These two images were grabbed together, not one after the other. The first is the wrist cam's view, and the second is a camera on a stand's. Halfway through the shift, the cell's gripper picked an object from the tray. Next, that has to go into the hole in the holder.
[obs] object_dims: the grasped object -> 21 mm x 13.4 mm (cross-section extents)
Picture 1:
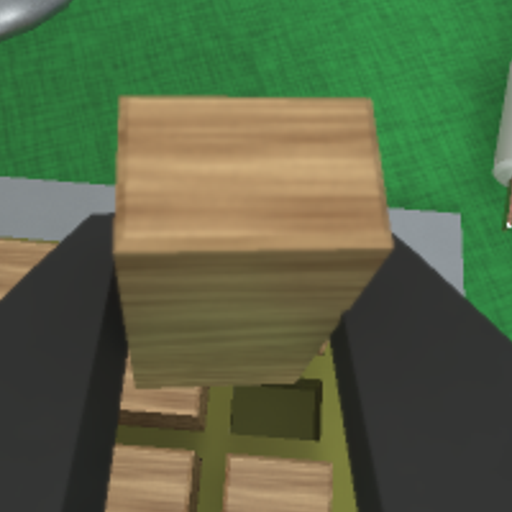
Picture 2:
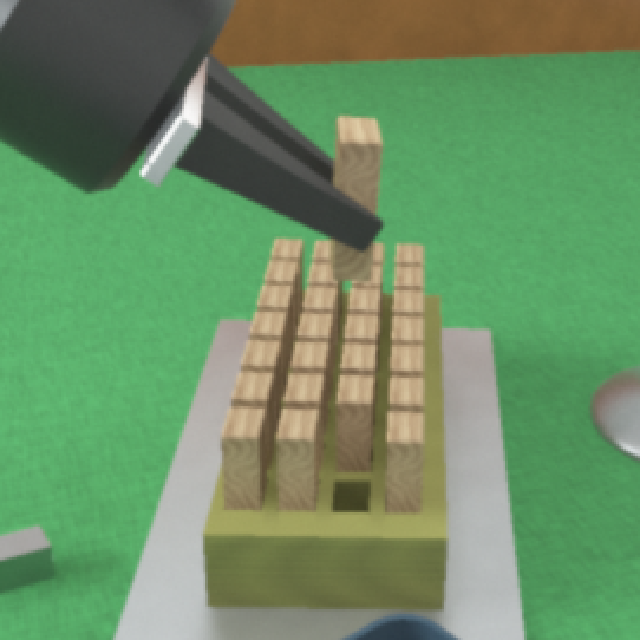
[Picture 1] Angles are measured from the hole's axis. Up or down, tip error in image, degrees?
Down 3.1°
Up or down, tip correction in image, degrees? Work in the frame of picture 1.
Up 3.1°
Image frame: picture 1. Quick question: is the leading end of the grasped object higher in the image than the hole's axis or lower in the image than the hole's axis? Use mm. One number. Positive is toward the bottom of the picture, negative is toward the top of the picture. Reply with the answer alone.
+1.2
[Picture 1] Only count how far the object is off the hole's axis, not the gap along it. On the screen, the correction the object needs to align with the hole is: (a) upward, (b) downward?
(a) upward
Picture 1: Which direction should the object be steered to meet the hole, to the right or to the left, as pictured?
It should be steered to the right.
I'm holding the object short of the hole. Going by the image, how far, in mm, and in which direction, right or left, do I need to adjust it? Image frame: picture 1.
12.9 mm, right
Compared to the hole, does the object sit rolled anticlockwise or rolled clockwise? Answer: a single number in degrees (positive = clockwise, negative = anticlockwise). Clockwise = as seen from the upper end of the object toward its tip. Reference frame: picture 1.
-7.3
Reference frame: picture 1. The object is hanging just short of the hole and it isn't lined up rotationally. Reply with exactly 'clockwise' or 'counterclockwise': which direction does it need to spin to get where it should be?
clockwise
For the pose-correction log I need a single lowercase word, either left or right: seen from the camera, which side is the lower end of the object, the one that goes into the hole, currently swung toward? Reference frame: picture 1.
left
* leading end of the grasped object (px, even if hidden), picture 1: [214, 336]
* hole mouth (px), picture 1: [276, 406]
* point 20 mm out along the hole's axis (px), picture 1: [281, 395]
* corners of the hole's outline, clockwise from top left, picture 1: [234, 372], [322, 379], [320, 441], [229, 433]
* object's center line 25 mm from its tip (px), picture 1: [227, 277]
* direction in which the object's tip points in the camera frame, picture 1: [-0.11, 0.49, 0.86]
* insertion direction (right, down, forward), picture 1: [-0.03, 0.45, 0.89]
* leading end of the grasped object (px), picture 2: [349, 268]
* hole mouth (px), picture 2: [351, 496]
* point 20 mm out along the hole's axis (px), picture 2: [352, 452]
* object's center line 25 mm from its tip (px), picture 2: [354, 204]
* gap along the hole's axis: 89.4 mm
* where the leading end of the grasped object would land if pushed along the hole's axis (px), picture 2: [347, 477]
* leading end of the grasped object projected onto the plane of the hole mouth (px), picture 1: [223, 411]
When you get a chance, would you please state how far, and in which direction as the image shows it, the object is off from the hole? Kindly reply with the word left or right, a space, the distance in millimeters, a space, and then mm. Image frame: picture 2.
left 1.6 mm
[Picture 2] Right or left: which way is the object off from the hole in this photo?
It's off to the left.
